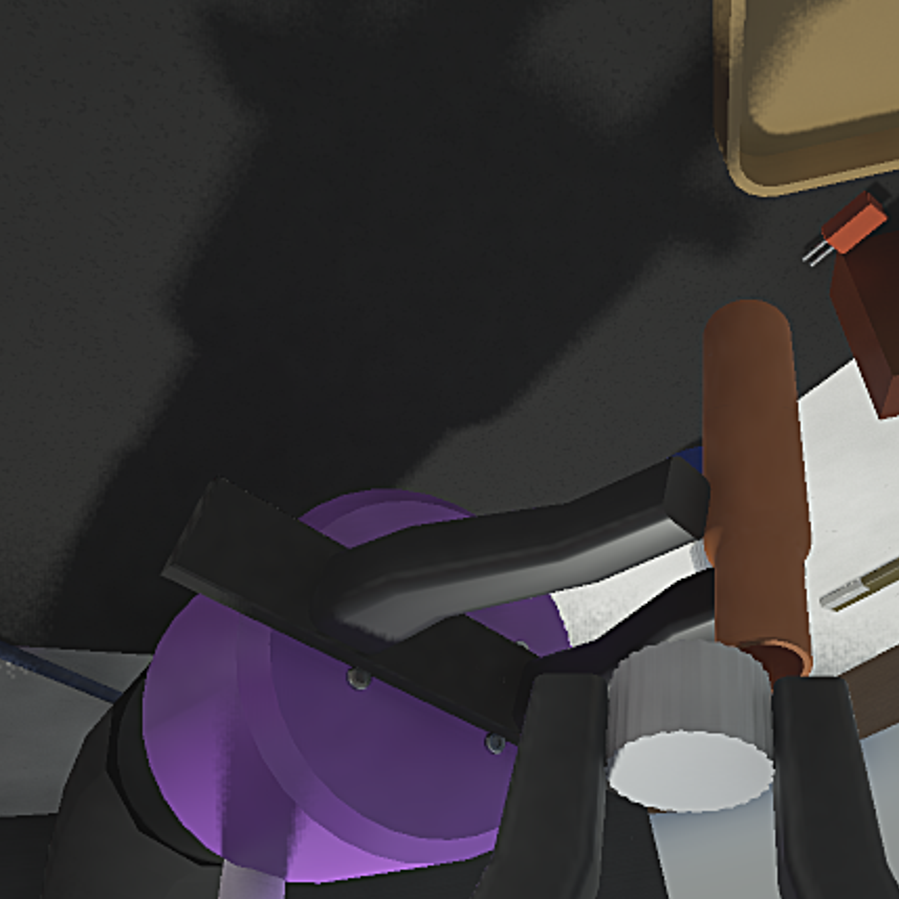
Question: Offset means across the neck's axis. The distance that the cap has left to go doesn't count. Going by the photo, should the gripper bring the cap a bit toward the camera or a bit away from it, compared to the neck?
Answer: A bit away from the camera, 5.5 mm.
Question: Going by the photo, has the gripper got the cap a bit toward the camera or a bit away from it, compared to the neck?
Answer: A bit toward the camera, 5.5 mm.
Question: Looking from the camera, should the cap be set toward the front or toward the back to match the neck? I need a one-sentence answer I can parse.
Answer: It should be set toward the back.
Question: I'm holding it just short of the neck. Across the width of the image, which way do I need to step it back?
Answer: To the right.
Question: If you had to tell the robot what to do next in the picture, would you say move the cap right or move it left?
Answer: I'd say move it right.
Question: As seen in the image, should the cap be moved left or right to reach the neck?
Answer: Right
